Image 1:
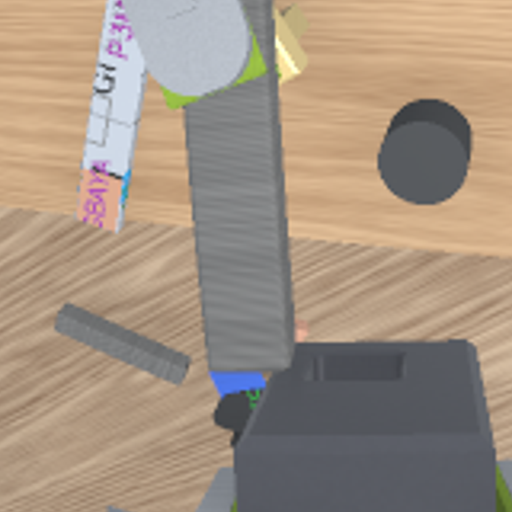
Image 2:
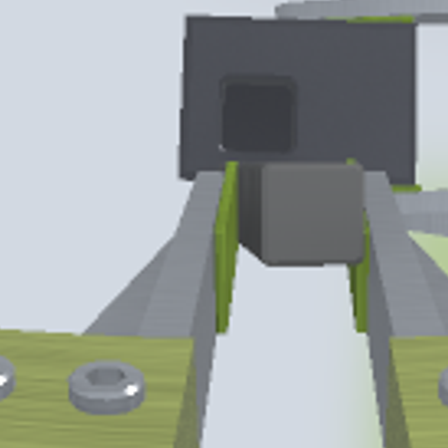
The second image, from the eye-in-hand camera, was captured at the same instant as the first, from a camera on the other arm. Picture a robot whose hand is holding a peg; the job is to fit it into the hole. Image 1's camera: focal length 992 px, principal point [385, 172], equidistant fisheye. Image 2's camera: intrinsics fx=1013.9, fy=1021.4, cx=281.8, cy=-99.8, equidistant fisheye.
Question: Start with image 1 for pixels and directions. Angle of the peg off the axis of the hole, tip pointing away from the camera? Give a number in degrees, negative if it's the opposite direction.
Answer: 5
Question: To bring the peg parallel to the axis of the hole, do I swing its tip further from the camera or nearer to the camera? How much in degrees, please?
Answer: 5° nearer
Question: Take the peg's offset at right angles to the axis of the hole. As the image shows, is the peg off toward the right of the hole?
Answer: No
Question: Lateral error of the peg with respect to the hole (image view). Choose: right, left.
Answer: Left
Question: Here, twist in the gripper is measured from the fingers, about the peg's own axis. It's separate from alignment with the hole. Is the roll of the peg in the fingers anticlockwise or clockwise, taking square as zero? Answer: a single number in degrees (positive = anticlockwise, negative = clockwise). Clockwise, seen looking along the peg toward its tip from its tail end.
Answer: 0
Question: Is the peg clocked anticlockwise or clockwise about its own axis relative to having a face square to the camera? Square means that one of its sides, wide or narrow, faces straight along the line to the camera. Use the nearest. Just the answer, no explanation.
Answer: clockwise
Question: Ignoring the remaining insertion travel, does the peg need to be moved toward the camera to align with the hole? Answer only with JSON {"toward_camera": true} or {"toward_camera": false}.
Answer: {"toward_camera": true}
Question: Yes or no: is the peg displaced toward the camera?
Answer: No
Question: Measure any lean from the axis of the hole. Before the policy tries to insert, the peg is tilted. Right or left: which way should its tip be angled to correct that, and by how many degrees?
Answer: Left, 2 degrees
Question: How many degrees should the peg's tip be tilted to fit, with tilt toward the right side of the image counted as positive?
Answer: -2°
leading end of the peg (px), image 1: [253, 358]
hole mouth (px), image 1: [355, 365]
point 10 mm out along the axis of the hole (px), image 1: [352, 278]
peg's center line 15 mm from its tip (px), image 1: [242, 231]
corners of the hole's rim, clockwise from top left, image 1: [313, 352], [403, 351], [401, 379], [303, 380]
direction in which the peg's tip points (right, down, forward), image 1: [0.05, 0.98, 0.20]
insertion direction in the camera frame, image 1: [0.03, 0.99, 0.11]
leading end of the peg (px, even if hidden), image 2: [250, 195]
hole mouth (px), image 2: [257, 114]
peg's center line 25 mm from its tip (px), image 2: [272, 202]
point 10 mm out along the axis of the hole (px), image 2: [258, 109]
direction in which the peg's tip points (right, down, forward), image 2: [-0.13, 0.25, 0.96]
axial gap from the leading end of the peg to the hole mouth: 0.6 mm
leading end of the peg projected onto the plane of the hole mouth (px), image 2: [250, 195]
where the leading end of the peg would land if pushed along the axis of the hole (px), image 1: [254, 364]
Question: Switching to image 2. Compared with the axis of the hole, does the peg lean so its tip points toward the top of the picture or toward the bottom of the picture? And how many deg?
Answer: 1° up
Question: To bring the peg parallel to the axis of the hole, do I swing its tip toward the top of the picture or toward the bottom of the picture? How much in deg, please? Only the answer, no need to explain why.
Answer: 1° down
